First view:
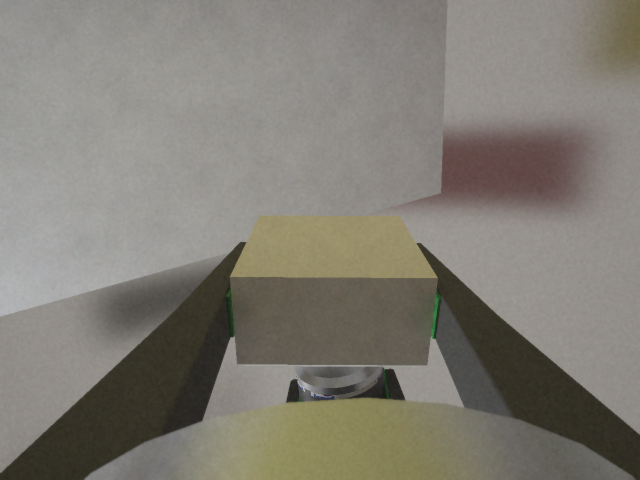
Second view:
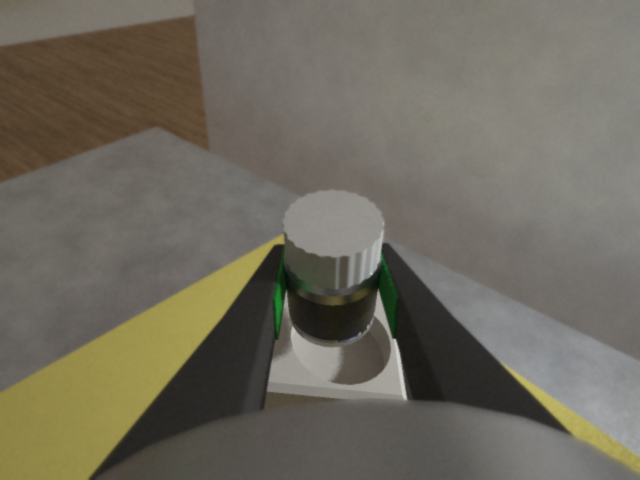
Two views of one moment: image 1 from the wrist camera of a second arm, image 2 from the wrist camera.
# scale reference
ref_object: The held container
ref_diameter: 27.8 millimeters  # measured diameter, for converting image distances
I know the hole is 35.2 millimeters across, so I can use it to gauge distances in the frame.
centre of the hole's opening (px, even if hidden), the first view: (320, 325)
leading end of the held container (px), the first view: (336, 354)
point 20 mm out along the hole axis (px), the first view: (319, 378)
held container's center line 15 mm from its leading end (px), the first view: (343, 394)
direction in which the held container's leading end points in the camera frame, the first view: [-0.15, -0.95, -0.27]
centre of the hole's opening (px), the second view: (341, 338)
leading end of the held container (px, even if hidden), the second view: (331, 313)
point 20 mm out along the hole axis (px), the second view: (353, 300)
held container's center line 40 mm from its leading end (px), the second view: (333, 222)
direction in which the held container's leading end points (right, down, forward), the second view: [0.01, 0.72, 0.70]
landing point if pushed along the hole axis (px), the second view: (325, 334)
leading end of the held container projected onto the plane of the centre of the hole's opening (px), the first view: (337, 324)
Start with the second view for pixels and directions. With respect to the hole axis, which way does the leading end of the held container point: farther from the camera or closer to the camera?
farther
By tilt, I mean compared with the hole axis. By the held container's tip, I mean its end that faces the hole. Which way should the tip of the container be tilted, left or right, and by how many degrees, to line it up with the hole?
Left, 8 degrees
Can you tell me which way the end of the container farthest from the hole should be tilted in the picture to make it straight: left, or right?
Right
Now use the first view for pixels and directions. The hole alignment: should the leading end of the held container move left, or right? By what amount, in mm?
left, 5.4 mm
